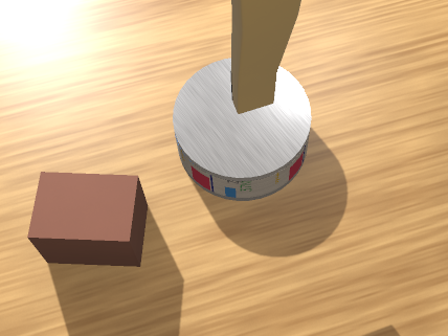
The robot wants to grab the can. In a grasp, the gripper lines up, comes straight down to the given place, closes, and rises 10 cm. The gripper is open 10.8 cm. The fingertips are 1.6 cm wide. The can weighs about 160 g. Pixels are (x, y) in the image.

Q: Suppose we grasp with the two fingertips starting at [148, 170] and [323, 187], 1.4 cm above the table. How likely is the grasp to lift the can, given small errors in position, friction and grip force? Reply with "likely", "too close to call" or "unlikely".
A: too close to call
